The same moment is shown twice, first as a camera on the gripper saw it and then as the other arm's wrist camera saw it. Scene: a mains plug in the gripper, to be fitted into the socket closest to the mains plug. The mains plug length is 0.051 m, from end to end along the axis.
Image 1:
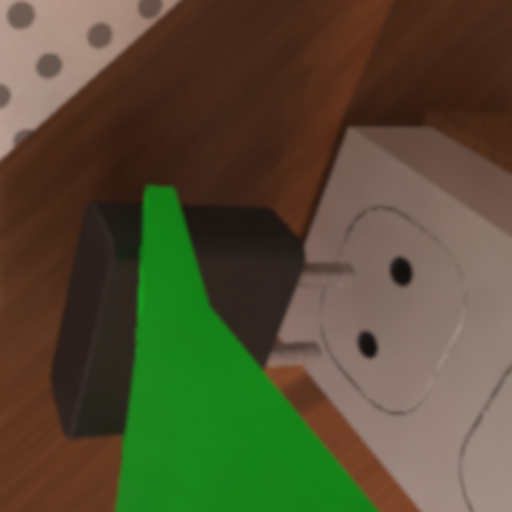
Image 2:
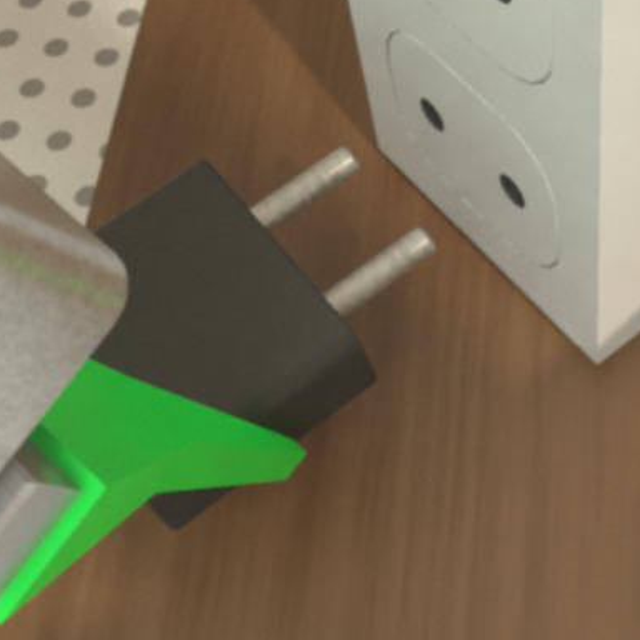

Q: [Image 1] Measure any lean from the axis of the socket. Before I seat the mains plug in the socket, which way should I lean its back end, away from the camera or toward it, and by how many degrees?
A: Toward the camera, by 3 degrees.

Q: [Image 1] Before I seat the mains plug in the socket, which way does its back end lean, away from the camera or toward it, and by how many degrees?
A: Away from the camera, by 3 degrees.

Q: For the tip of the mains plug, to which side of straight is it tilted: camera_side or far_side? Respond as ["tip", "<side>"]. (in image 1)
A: ["tip", "camera_side"]

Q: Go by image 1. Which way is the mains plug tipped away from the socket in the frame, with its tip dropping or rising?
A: dropping

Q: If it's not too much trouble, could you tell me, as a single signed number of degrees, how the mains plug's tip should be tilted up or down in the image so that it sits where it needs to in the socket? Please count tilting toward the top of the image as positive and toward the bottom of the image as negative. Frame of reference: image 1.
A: +5°

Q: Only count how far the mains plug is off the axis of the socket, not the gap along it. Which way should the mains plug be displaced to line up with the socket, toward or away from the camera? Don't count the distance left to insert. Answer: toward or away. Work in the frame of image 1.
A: away

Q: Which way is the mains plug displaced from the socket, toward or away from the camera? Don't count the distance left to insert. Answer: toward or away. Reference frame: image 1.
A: toward

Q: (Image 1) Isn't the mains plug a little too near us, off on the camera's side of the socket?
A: Yes
